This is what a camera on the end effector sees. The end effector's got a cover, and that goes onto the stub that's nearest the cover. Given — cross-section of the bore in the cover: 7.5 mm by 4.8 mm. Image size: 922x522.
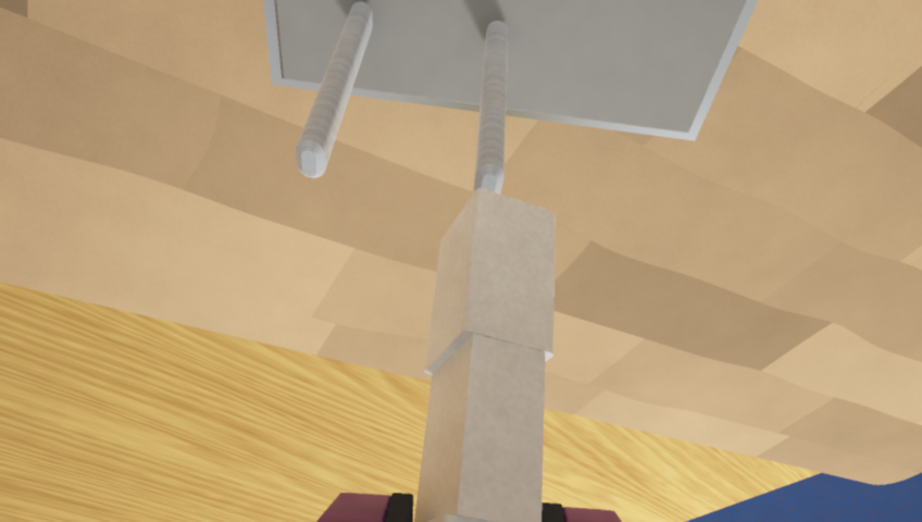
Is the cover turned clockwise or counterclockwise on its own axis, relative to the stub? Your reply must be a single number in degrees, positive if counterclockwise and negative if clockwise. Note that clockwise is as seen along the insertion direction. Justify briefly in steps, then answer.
Across its leading end, its midline runs from [457, 214] to [533, 238]
Matched to the stub, that would run from [454, 221] to [537, 232]
So it's rolled about 16° clockwise
Answer: -16

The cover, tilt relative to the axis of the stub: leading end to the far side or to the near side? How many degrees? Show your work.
If it were straight, the cover would be seen about 43° from end-on
It's seen about 54° from end-on
Its tail end leans 54 - 43 = 11° to the far side, so its leading end points to the near side
Answer: 11 degrees to the near side

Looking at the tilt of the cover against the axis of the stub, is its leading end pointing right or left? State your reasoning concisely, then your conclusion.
Leading end at [496, 226]
30 mm back along its center line: [480, 436]
If it were straight, that would be at [488, 414]
The difference has a component of 7.6 px left
At about 8.9 px/mm, that's 7.6 / 8.9 = 0.9 mm
Its tail end leans asin(0.9 / 30) = 2° that way, so its leading end points right
Answer: Right
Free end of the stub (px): [488, 186]
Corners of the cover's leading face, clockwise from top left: [478, 185], [557, 211], [511, 262], [439, 240]
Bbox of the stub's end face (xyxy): [480, 174, 496, 199]
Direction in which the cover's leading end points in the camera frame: [0.09, -0.84, 0.54]
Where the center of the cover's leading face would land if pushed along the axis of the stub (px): [497, 187]
